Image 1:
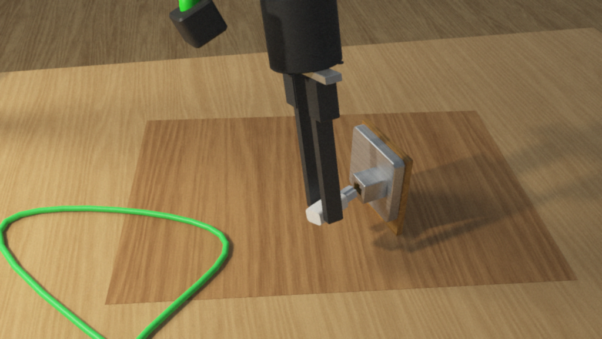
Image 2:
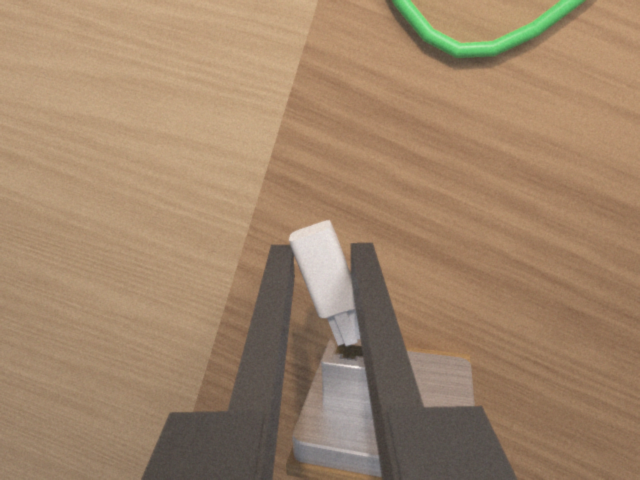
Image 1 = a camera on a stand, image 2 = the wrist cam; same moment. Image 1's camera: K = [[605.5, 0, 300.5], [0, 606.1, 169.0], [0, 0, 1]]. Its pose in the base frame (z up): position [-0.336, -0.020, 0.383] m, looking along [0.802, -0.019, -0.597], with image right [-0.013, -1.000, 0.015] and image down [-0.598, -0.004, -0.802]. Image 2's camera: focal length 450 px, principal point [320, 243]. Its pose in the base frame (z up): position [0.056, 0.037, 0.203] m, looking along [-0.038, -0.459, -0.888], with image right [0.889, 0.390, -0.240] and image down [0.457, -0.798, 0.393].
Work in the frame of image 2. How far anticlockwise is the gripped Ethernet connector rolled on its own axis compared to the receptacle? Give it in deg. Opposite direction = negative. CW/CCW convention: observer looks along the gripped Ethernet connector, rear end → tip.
14.2
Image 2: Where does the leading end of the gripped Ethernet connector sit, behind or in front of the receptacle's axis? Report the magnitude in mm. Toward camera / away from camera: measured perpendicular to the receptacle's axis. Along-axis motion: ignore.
1 mm behind
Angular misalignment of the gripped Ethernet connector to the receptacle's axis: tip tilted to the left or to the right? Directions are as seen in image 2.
Right
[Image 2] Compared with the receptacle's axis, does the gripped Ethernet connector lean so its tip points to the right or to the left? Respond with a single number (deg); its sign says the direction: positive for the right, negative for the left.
18.5
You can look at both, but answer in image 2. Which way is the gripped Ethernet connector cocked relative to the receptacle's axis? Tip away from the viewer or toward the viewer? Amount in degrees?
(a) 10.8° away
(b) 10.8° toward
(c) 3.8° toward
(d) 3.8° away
c
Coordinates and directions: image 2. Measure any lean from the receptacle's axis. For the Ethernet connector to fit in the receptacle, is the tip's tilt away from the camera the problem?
No
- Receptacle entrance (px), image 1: [357, 188]
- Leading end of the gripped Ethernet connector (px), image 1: [352, 191]
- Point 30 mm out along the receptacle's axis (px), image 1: [327, 198]
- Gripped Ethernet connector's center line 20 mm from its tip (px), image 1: [336, 201]
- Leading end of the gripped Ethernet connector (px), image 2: [351, 337]
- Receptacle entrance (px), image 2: [350, 350]
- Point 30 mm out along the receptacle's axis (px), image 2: [350, 286]
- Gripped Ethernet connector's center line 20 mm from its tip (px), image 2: [335, 295]
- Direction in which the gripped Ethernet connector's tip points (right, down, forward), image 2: [0.34, 0.89, 0.30]
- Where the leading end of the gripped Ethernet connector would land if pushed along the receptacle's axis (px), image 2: [351, 348]
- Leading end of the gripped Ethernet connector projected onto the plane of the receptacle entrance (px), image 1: [357, 189]
